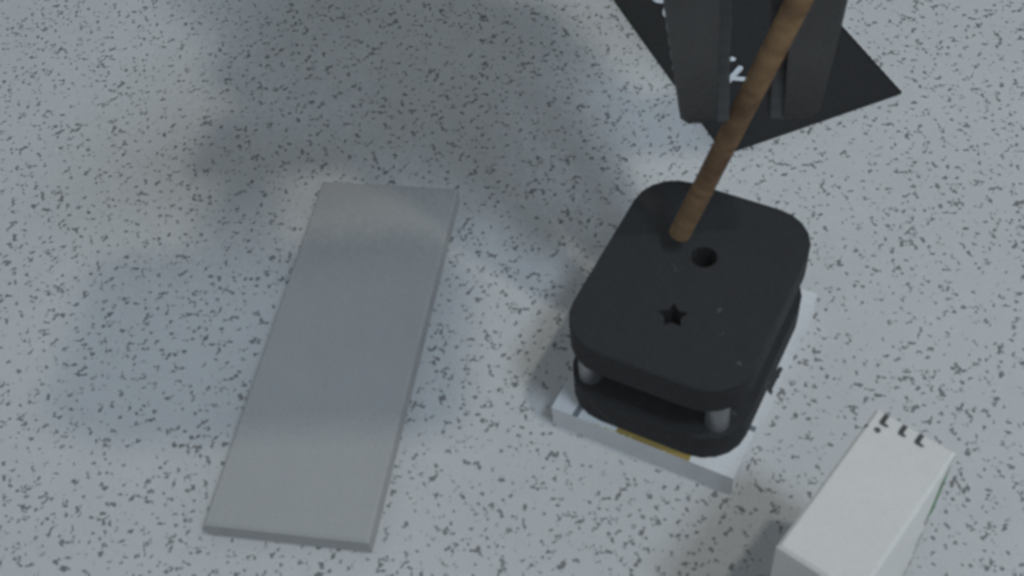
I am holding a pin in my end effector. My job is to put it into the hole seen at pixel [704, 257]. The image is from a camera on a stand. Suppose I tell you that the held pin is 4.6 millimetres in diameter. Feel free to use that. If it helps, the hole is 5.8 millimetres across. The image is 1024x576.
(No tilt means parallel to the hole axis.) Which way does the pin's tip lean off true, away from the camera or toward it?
Toward
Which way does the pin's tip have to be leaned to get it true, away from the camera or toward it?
Away
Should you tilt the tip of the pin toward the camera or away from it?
away
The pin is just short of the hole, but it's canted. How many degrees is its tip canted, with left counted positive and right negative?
+18°
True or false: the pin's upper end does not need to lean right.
true
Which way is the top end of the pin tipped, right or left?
It's tipped right.
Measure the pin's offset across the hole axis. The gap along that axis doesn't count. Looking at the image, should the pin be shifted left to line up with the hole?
No
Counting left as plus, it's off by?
5.5 mm
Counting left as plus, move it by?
-5.5 mm
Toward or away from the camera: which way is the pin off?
Away from the camera
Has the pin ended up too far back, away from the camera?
Yes
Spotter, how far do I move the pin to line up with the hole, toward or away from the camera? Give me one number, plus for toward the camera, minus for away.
+2.5 mm
